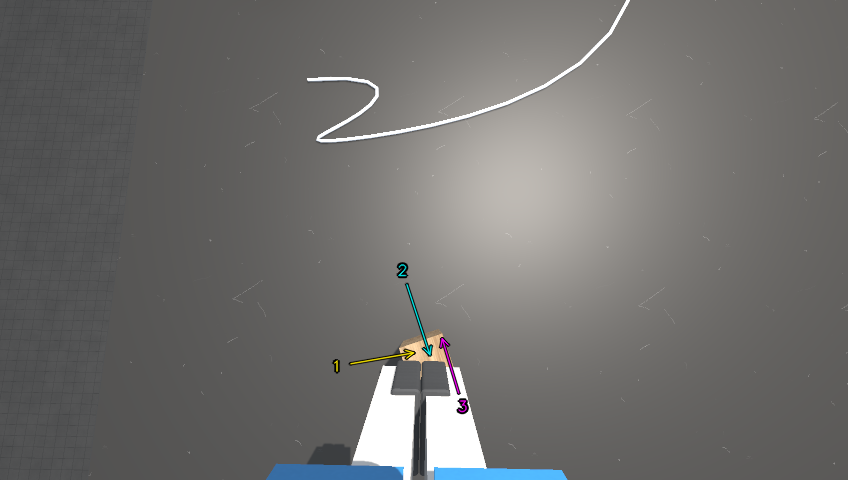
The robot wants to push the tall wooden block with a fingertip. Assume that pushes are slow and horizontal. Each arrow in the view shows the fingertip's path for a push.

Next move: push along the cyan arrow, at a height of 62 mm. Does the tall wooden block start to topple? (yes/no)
yes
